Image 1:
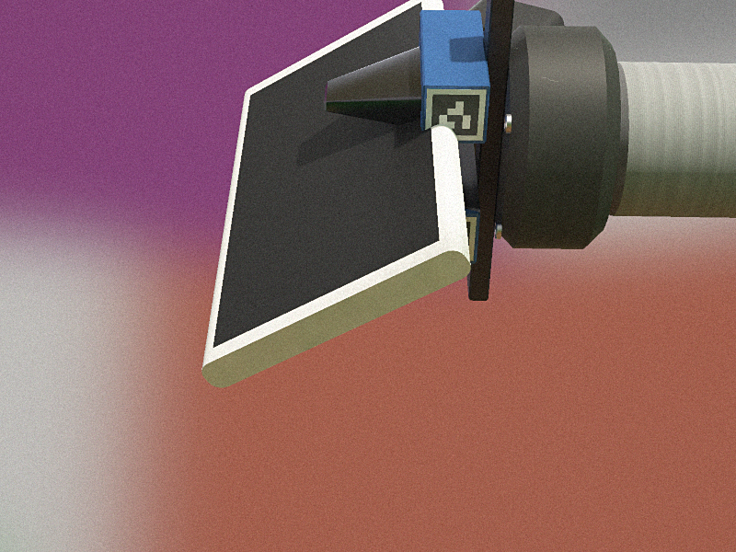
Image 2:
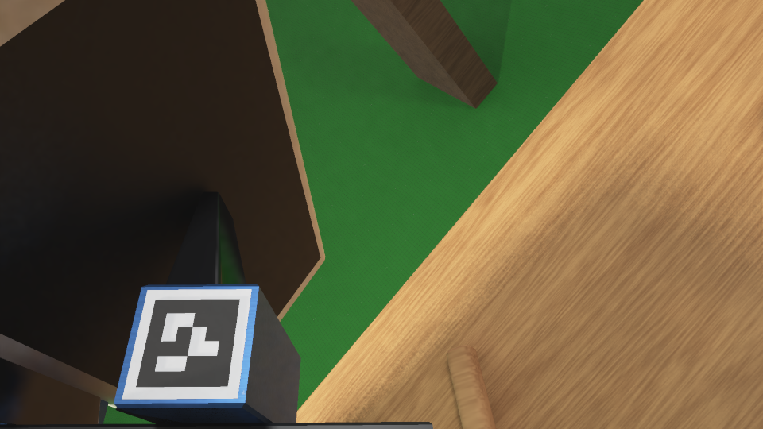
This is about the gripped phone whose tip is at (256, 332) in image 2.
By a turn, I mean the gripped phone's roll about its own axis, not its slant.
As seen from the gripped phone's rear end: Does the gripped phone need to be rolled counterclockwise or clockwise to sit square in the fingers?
counterclockwise
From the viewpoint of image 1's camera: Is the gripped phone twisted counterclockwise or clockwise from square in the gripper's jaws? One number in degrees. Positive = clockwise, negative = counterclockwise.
-32
